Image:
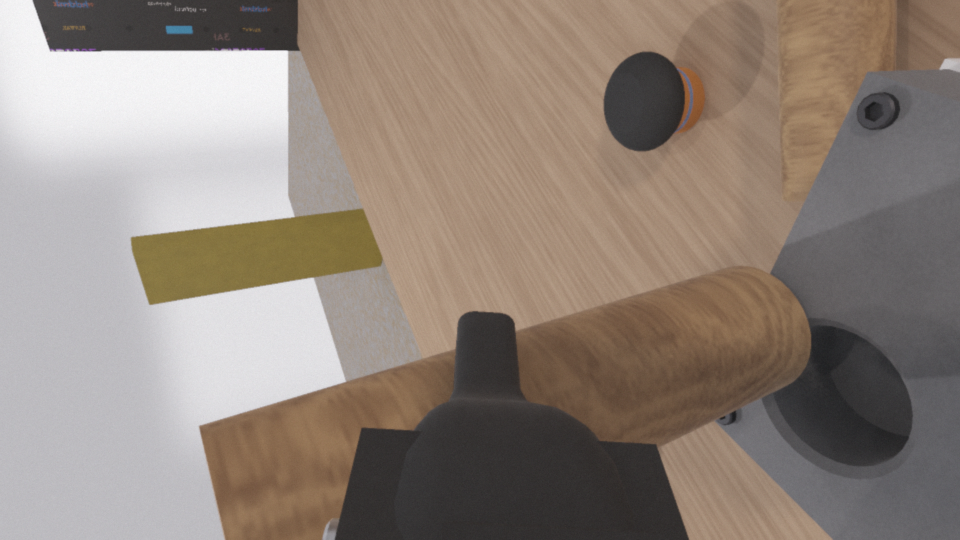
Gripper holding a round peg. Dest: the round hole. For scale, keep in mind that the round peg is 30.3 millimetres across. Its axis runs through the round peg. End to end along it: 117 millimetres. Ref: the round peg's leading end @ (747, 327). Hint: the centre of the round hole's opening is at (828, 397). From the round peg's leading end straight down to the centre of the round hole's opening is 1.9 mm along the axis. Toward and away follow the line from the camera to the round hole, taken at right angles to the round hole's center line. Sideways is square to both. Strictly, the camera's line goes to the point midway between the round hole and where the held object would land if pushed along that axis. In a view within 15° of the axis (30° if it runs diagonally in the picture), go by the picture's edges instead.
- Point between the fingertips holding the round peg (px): (476, 413)
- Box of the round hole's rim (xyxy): [765, 327, 906, 469]
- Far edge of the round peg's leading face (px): (704, 347)
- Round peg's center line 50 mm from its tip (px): (586, 390)
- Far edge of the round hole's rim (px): (773, 411)
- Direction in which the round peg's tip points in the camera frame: [0.86, -0.20, 0.48]
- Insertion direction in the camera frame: [0.89, -0.17, 0.43]
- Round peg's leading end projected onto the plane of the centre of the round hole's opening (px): (753, 326)
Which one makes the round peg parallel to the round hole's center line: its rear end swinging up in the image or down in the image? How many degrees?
Up, 3°
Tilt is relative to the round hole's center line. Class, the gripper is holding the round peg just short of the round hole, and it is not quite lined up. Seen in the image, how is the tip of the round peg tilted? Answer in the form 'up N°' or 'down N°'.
up 3°
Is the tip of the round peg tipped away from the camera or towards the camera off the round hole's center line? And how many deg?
Away, 2°
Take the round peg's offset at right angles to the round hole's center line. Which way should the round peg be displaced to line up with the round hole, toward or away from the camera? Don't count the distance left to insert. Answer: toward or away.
toward
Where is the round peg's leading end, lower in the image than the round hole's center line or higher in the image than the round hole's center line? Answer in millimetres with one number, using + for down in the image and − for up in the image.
-19.8
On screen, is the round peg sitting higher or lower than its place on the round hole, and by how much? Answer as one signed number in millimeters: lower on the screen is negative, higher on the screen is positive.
+19.8 mm
